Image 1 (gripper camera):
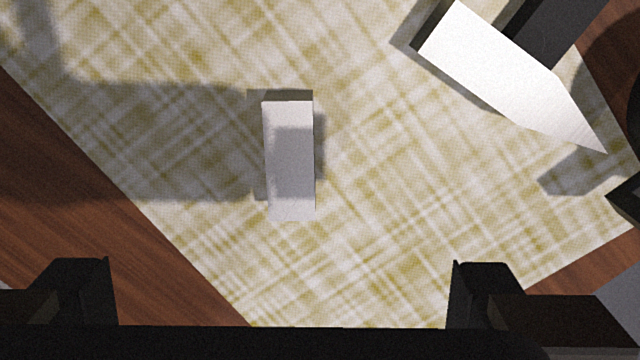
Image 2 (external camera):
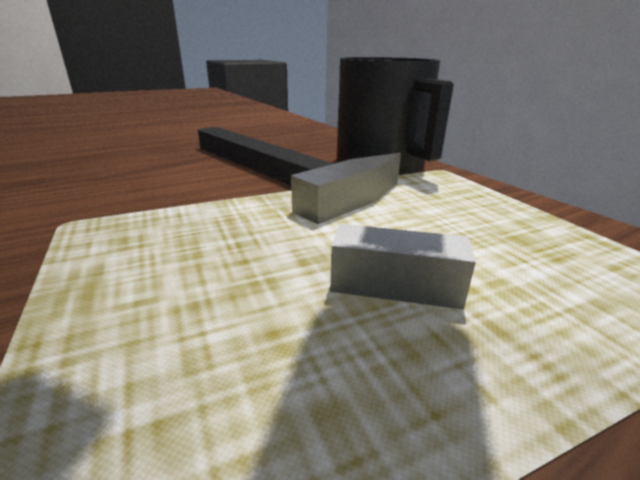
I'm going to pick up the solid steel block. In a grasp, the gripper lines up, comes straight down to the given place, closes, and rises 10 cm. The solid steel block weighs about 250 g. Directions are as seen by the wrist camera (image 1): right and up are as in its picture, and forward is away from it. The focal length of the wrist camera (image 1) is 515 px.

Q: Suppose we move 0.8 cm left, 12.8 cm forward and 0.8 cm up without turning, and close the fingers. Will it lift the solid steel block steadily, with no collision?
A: No

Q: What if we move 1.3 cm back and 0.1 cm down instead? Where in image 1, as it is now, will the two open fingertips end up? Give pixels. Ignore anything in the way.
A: [94, 304] and [461, 307]

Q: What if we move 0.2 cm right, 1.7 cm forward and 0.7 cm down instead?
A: [141, 300] and [441, 303]

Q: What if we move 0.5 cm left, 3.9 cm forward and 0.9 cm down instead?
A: [144, 293] and [408, 296]
